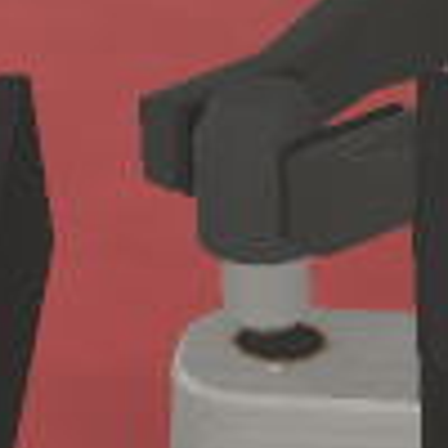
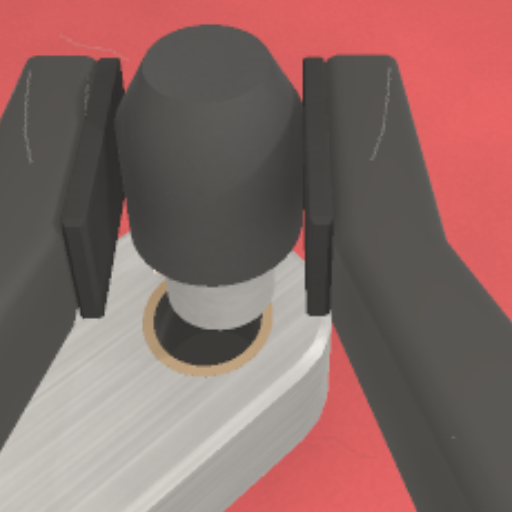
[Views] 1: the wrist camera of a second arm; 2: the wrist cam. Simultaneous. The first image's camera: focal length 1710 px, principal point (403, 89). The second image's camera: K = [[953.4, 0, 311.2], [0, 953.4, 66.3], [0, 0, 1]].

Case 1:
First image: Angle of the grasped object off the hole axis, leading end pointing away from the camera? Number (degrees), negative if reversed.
+3.0
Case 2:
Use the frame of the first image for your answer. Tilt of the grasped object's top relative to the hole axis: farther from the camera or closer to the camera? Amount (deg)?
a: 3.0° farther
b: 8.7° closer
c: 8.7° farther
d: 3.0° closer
d
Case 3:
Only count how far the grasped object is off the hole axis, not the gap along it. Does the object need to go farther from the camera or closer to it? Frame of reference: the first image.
Closer to the camera, by 0.7 mm.
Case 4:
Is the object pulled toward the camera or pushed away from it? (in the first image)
pushed
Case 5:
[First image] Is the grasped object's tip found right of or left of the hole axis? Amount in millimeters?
2.0 mm left
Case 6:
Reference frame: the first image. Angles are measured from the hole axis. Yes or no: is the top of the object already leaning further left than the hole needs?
yes
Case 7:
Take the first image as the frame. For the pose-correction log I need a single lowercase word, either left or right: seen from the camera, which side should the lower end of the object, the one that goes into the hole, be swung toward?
left
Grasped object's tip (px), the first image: (267, 318)
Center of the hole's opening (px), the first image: (280, 340)
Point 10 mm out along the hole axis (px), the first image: (282, 279)
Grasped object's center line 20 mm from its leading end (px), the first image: (263, 197)
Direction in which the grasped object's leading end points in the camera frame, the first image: [0.00, 0.93, 0.36]
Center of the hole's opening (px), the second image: (208, 317)
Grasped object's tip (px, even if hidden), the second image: (222, 295)
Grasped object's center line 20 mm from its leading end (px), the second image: (214, 181)
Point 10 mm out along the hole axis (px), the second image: (203, 270)
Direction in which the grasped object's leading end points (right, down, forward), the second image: [-0.02, 0.79, 0.62]
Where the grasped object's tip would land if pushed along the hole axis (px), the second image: (223, 310)
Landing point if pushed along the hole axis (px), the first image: (267, 338)
